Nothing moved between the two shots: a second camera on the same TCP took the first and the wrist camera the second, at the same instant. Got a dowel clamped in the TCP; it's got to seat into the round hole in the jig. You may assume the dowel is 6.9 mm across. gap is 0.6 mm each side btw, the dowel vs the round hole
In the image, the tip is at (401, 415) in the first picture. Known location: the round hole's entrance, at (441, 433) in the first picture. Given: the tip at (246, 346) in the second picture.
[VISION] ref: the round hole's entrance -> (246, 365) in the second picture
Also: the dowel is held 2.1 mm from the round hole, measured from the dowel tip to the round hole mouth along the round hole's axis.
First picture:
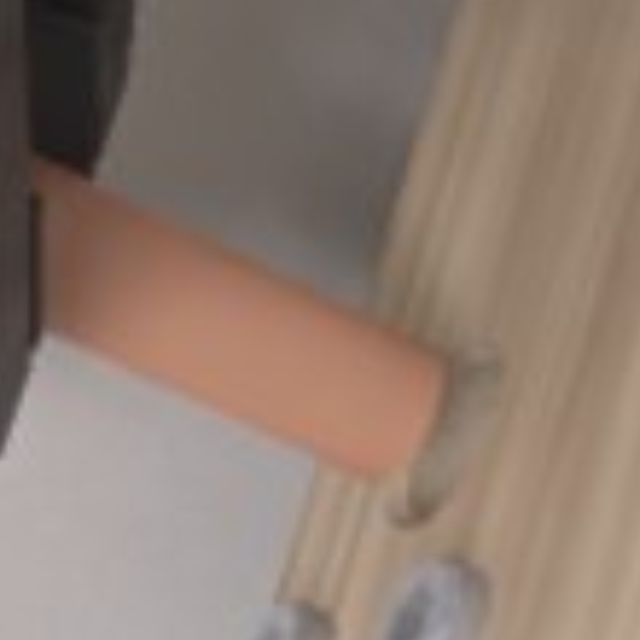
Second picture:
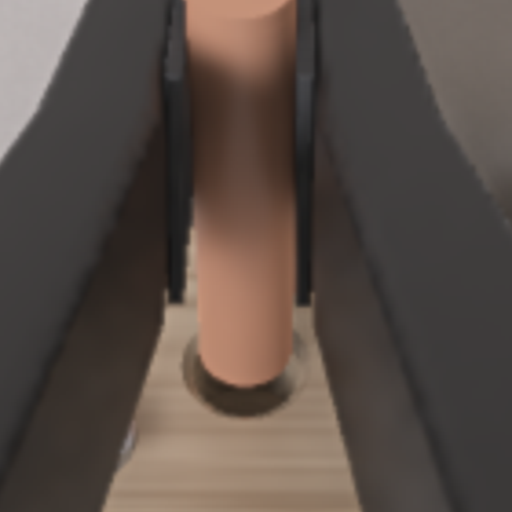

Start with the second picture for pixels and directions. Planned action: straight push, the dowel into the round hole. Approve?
Yes. It's lined up and straight, so guide it straight in.

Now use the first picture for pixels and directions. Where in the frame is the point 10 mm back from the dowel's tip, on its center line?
(216, 328)

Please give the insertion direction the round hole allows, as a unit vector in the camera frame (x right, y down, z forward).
[0.87, 0.36, 0.33]

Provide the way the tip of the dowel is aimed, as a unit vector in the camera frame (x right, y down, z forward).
[0.87, 0.36, 0.33]

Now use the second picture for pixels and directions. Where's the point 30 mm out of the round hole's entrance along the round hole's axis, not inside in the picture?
(243, 104)

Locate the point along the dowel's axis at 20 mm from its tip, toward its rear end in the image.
(243, 177)

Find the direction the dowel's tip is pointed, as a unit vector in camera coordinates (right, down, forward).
[-0.02, 0.67, 0.74]

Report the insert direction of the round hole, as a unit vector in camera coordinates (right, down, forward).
[-0.03, 0.67, 0.74]

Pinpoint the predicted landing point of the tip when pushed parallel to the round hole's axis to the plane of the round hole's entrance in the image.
(246, 362)

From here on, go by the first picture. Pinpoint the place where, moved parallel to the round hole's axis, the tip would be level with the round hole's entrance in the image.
(439, 434)
